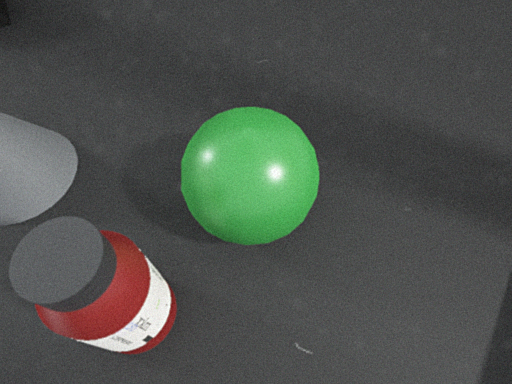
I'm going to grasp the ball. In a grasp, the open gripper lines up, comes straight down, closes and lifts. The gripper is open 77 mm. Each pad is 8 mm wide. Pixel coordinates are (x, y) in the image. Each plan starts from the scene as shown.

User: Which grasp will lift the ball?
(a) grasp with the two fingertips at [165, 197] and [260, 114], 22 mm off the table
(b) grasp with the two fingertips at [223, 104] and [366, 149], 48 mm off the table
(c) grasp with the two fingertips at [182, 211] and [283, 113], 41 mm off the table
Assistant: (c)

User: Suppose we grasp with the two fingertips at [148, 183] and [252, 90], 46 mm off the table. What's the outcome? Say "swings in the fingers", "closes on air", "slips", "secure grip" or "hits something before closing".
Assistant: slips

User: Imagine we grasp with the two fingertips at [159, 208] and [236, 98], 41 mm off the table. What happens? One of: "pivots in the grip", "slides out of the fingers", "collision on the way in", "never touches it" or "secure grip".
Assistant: slides out of the fingers

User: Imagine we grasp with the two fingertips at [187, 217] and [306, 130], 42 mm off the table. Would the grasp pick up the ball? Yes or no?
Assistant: Yes
